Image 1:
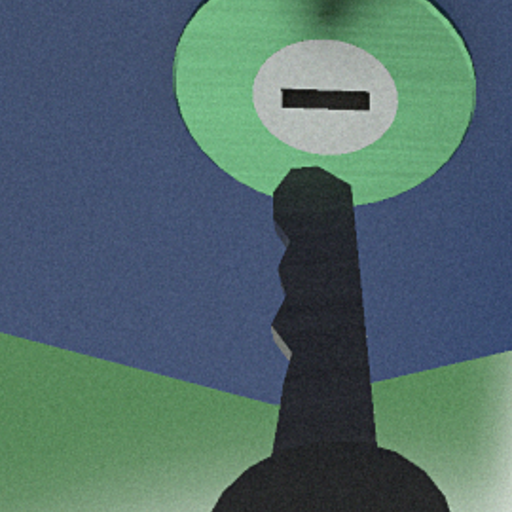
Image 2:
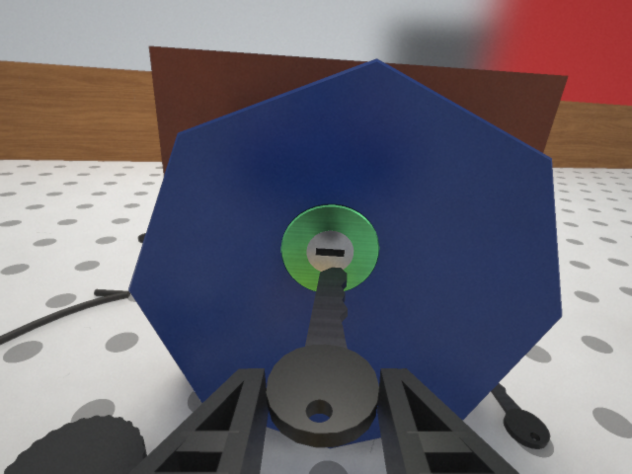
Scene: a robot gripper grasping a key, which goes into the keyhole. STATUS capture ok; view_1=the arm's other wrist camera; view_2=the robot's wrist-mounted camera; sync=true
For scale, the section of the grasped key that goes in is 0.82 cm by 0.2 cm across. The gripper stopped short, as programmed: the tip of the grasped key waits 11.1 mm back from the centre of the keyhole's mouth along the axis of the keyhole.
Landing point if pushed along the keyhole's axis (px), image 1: (311, 99)
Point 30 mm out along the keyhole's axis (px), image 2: (333, 312)
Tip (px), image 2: (336, 270)
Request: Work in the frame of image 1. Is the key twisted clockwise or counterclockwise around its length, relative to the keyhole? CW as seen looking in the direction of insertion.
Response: Counterclockwise
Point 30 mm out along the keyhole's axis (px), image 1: (309, 330)
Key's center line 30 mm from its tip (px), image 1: (322, 438)
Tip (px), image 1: (305, 175)
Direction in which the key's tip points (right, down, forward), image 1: [-0.12, -0.76, 0.64]
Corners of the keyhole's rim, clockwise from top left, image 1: (280, 87), (369, 91), (369, 110), (281, 107)
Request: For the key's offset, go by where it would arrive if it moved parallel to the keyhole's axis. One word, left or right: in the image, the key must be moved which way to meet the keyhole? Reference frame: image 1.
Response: right
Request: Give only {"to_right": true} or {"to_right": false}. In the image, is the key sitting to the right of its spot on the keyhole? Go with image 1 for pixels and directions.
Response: {"to_right": false}
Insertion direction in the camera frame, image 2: [0.01, -0.40, 0.92]
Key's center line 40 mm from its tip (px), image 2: (322, 387)
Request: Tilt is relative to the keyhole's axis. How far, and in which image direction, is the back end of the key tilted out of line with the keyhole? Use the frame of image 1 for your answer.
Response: 6° to the right
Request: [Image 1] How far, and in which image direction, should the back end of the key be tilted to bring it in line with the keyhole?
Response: 6° to the left
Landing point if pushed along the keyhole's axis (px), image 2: (334, 252)
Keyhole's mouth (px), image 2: (330, 252)
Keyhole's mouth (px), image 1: (325, 99)
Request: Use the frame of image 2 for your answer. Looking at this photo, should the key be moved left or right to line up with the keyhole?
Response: It should be moved left.
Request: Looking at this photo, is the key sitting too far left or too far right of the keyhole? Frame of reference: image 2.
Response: It's sitting too far right.
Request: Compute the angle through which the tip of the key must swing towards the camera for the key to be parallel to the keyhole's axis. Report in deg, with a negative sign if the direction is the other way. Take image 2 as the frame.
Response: 1
